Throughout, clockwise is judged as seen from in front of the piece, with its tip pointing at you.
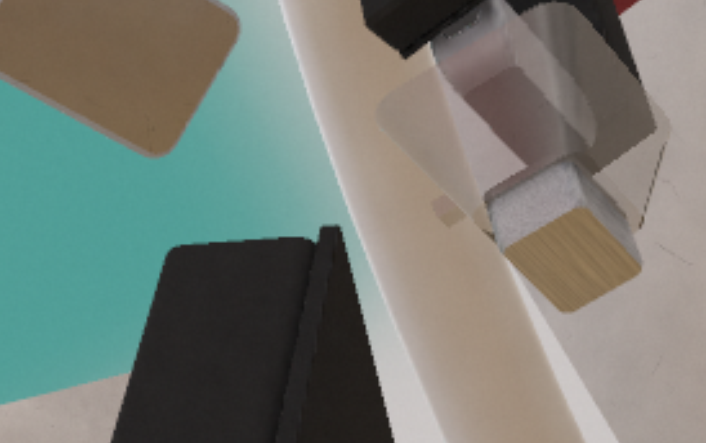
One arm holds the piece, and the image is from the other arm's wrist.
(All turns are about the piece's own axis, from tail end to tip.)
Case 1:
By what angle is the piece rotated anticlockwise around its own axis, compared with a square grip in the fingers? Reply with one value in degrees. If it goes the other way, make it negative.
-8
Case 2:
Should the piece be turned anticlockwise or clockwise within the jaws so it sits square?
anticlockwise
